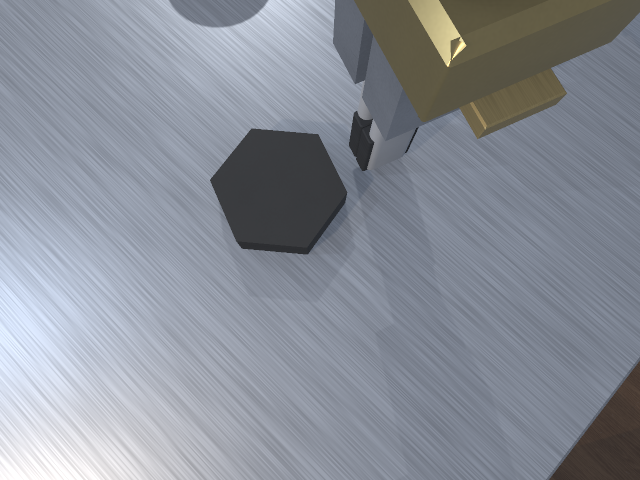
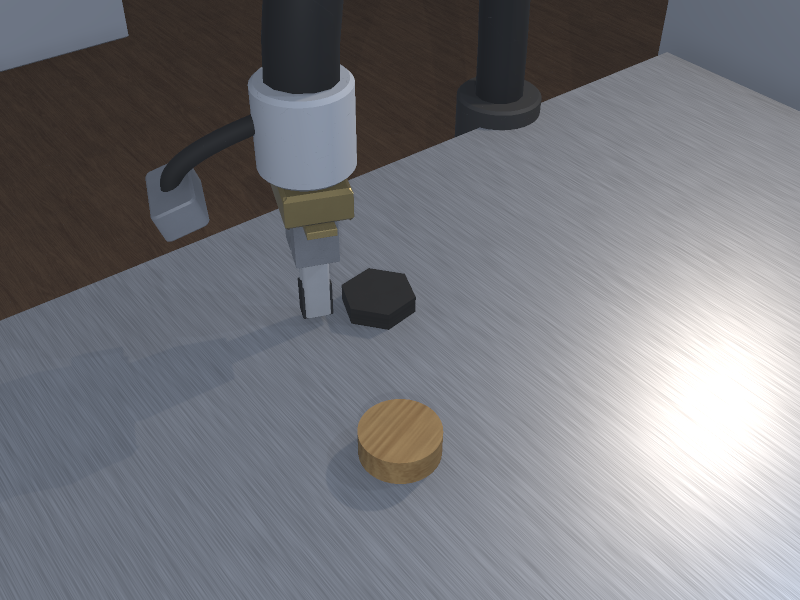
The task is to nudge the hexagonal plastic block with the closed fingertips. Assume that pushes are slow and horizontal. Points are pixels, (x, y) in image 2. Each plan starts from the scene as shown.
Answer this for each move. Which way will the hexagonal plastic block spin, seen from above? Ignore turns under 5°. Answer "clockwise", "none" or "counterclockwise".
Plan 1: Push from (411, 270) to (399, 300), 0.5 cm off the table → clockwise
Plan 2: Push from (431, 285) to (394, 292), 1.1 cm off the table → none
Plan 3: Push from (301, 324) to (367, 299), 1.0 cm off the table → none
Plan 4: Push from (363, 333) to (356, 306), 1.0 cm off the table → clockwise
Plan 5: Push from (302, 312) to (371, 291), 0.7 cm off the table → clockwise
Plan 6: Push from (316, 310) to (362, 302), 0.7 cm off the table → none
